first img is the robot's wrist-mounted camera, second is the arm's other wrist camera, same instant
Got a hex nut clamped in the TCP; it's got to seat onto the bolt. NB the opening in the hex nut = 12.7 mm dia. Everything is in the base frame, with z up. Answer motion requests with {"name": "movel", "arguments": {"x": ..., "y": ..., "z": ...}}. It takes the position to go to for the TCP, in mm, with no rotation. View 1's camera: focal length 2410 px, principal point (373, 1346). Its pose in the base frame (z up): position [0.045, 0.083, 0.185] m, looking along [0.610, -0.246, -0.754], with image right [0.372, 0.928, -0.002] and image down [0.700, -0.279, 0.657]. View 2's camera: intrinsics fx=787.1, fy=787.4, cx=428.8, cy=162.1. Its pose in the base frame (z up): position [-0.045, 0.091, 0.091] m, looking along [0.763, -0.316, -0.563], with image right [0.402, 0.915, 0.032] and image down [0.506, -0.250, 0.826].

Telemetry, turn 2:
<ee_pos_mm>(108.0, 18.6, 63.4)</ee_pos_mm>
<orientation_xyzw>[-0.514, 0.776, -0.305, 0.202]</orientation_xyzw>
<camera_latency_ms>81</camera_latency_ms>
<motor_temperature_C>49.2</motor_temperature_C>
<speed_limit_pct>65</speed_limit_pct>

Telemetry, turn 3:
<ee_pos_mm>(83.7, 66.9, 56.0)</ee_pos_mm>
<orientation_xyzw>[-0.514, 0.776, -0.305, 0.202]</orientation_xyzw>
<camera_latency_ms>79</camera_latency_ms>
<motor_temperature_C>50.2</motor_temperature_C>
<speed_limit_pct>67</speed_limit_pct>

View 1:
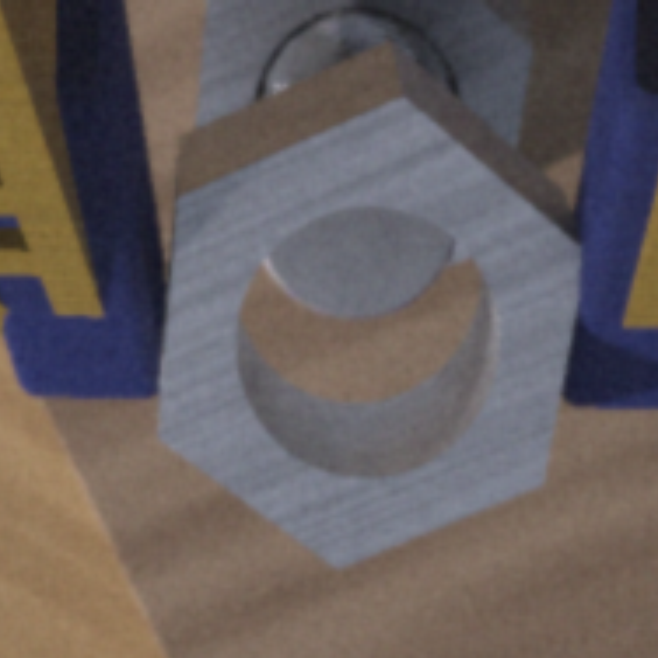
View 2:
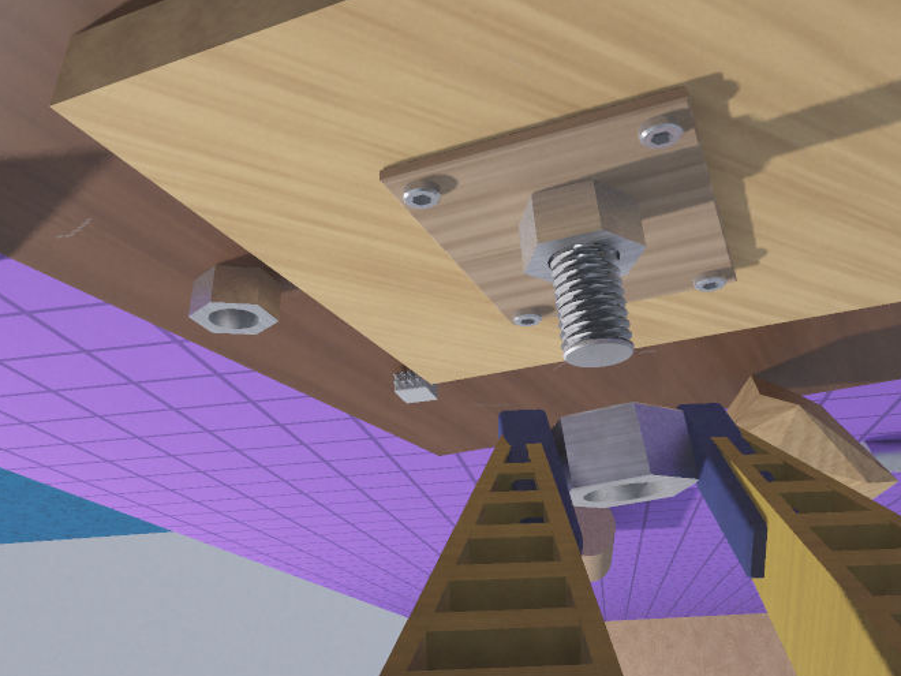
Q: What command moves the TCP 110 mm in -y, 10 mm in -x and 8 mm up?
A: {"name": "movel", "arguments": {"x": 73.7, "y": -43.1, "z": 64.0}}

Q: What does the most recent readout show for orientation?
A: [-0.514, 0.776, -0.305, 0.202]

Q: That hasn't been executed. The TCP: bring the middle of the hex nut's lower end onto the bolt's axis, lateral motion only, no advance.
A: {"name": "movel", "arguments": {"x": 83.7, "y": 66.7, "z": 56.0}}
